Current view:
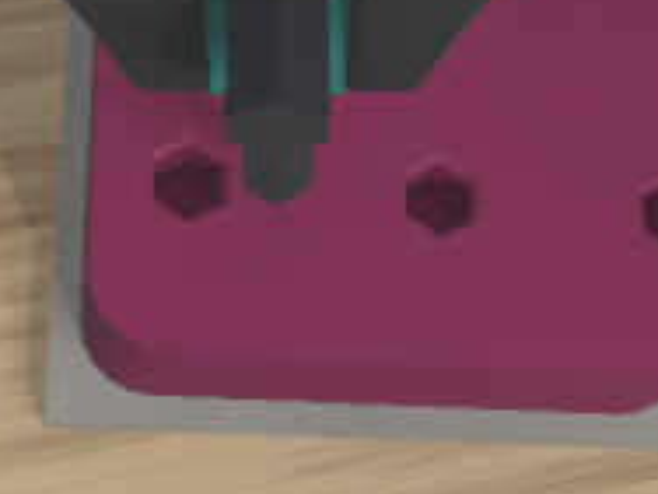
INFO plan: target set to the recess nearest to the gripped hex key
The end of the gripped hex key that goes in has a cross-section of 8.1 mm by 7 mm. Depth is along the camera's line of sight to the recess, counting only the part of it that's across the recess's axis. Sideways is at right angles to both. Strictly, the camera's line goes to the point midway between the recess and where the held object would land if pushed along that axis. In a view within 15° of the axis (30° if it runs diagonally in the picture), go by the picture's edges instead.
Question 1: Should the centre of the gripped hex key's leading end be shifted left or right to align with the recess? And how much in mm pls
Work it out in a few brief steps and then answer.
Tip at (277, 172), recess at (189, 178)
Gap along the axis ≈ 6.5 mm
Pushed straight in, it lands at (266, 194)
Its miss has a component of 77.4 px right
Scale that way ≈ 9.25 px/mm
Offset = 77.4 / 9.25 = 8.4 mm
Answer: Left, 8.4 mm
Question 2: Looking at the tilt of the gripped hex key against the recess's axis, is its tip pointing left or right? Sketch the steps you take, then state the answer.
Tip at (277, 172)
30 mm back along its center line: (277, 30)
If it were straight, that would be at (343, 37)
The difference has a component of 64.2 px left
At about 12.18 px/mm, that's 64.2 / 12.18 = 5.3 mm
Its top leans asin(5.3 / 30) = 10° that way, so its tip points right
Answer: Right
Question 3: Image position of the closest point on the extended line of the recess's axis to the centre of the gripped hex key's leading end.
(196, 155)
